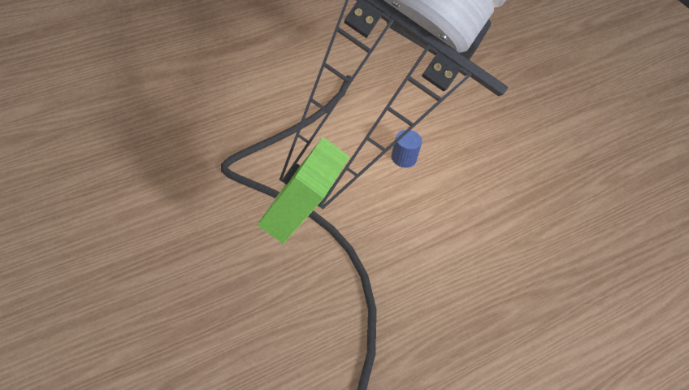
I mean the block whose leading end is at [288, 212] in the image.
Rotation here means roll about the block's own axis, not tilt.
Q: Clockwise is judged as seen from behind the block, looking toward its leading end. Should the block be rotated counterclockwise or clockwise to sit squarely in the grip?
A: Clockwise
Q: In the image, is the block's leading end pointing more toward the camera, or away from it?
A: Toward
